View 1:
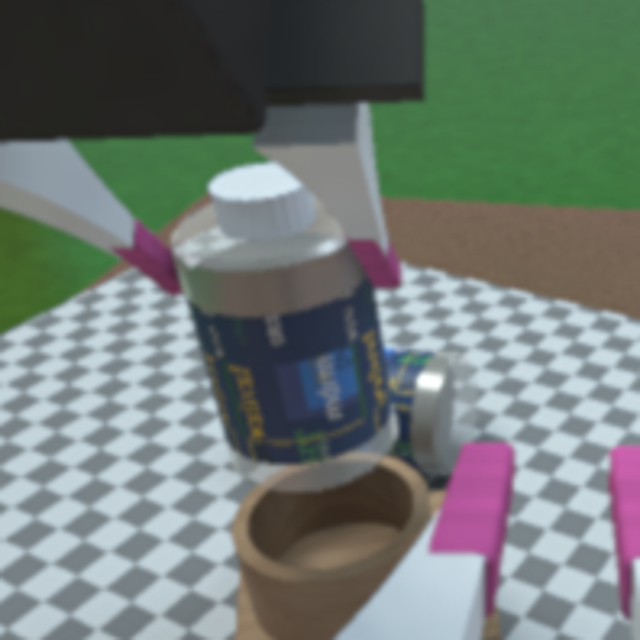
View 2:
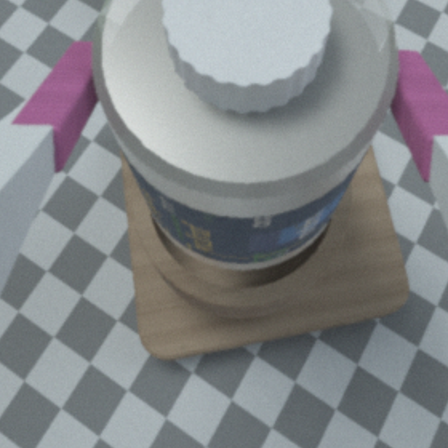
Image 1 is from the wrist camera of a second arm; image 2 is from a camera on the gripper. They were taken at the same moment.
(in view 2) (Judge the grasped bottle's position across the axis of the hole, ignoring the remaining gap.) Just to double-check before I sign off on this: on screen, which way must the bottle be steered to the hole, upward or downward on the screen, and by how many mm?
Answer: Upward, 1.6 mm
